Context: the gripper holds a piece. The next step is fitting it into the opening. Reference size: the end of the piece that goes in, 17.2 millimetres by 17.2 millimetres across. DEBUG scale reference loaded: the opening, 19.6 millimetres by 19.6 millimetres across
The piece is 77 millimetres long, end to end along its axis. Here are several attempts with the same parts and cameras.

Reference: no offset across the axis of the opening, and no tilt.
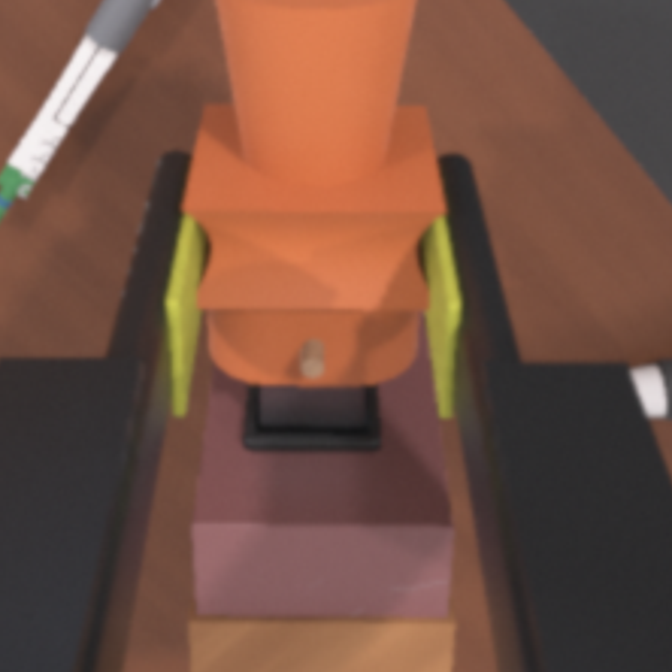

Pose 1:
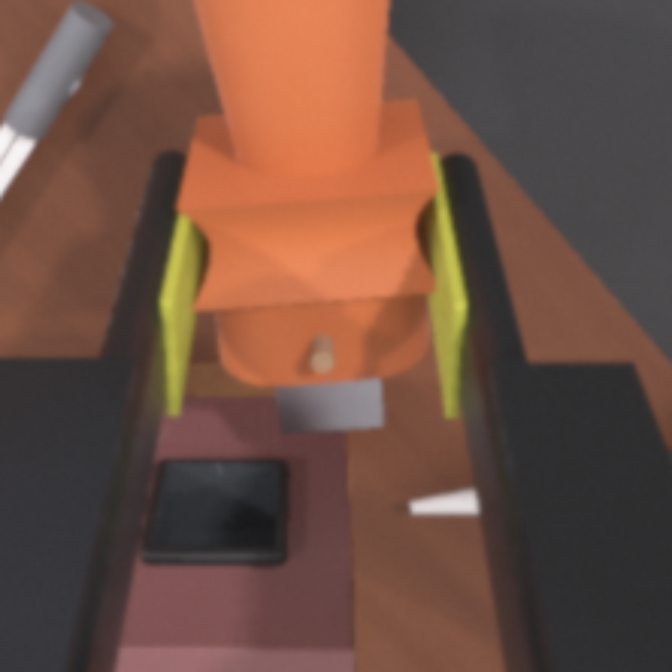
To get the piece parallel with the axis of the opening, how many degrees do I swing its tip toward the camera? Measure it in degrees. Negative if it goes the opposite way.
-1

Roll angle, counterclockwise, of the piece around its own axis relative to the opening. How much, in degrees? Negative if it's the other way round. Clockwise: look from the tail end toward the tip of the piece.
1

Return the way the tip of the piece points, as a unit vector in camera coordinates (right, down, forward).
[0.08, 0.93, 0.36]

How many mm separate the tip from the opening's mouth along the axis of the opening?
12.1 mm

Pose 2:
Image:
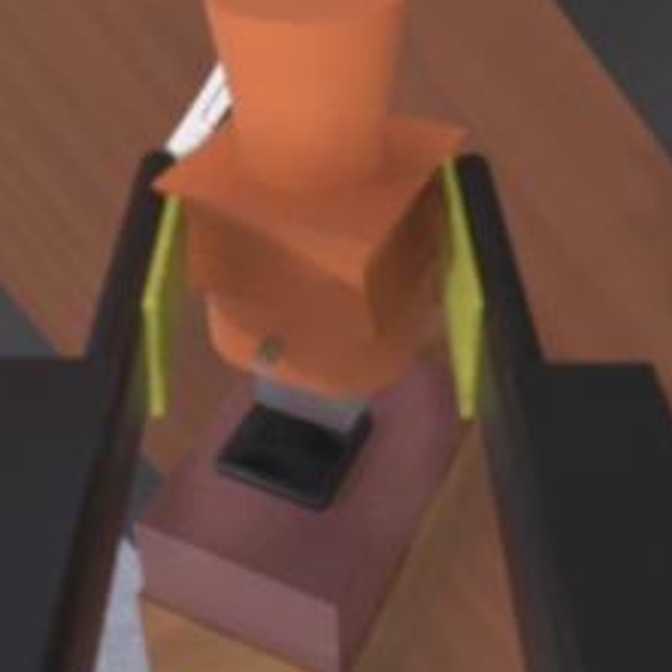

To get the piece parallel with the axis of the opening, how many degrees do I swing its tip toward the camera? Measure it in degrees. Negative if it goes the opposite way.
-2

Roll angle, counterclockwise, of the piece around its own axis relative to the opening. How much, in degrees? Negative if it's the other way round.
-1

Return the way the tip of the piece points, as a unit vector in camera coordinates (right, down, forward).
[0.04, 0.88, 0.47]

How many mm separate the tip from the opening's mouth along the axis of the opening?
18.5 mm

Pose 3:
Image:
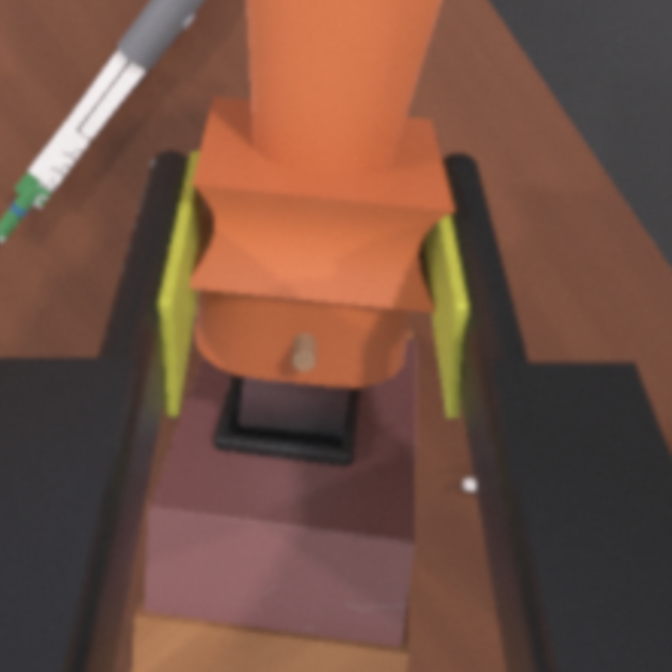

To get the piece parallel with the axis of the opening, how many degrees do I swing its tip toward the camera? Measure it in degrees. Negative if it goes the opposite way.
3

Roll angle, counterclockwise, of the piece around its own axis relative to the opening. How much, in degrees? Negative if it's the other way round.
5

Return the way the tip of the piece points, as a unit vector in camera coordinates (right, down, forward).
[-0.11, 0.93, 0.35]

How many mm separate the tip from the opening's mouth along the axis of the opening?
1.4 mm

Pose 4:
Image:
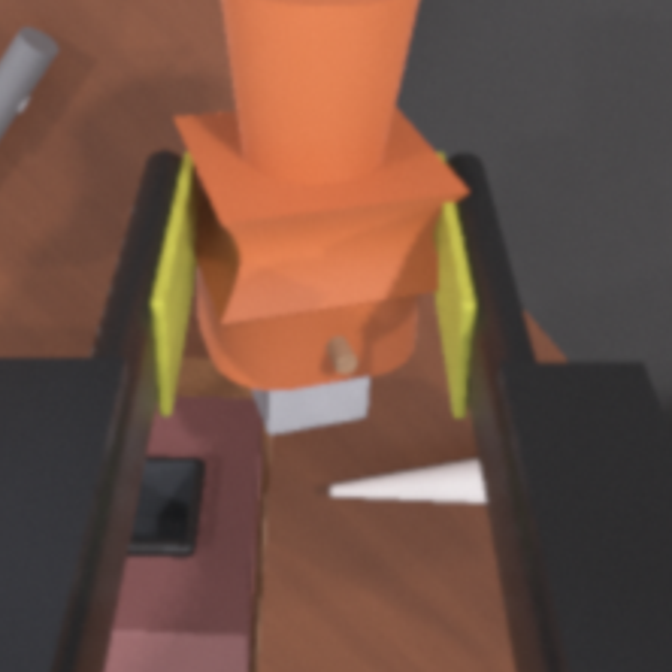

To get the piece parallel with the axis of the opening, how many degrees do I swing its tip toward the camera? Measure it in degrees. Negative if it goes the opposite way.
0

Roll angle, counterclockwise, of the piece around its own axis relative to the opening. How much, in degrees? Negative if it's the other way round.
18

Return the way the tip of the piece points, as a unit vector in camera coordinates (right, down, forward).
[-0.04, 0.91, 0.41]

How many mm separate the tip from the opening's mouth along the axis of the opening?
26.9 mm

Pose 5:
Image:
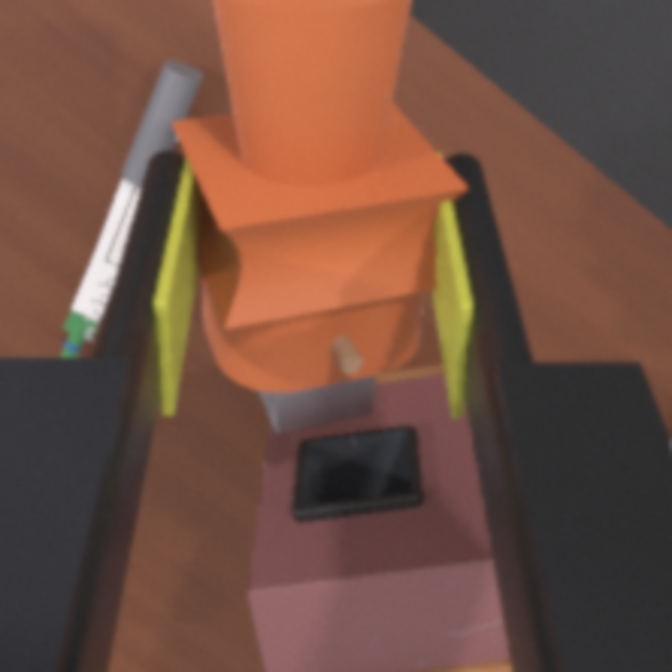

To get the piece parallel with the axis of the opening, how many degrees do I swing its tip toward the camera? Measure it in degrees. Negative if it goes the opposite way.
11

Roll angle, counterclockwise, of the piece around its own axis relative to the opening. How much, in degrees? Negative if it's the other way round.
19

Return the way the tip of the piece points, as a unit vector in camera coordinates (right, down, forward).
[-0.01, 0.91, 0.42]

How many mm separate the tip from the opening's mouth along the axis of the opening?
20.0 mm

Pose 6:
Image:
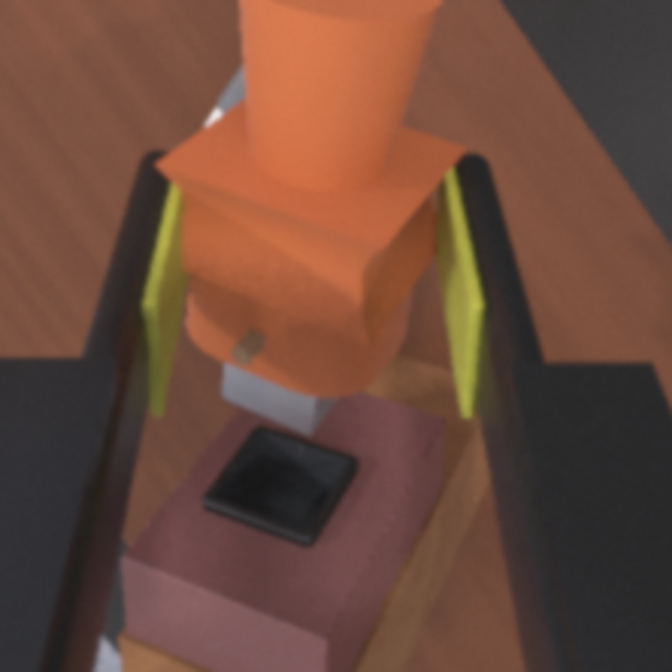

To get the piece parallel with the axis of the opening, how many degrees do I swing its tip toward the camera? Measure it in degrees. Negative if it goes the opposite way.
2

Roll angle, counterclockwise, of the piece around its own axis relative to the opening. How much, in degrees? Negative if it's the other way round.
-1

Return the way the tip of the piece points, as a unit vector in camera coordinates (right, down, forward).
[-0.11, 0.89, 0.44]

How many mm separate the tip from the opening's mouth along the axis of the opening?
26.7 mm

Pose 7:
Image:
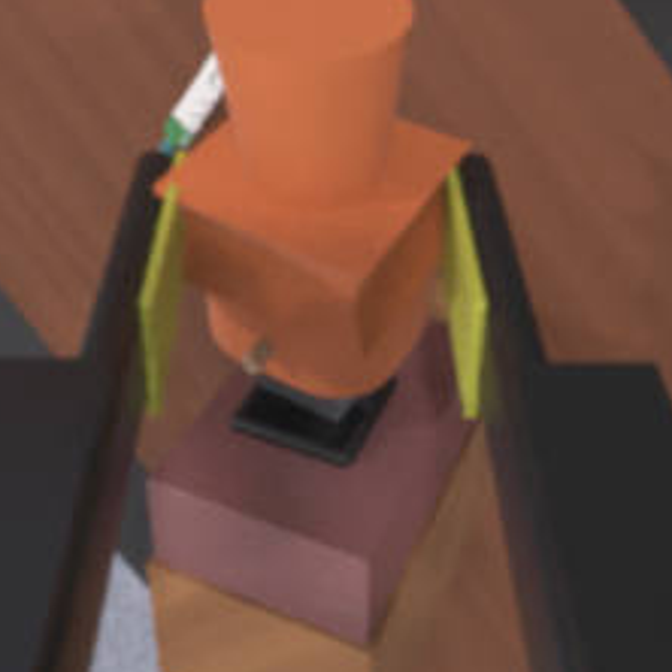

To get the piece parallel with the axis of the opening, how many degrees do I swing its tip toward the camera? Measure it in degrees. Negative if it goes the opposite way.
8

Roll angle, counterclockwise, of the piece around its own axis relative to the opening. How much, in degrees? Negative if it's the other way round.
-7

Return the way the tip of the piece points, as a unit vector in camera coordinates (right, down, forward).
[0.03, 0.81, 0.58]

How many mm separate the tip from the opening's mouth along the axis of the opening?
3.9 mm
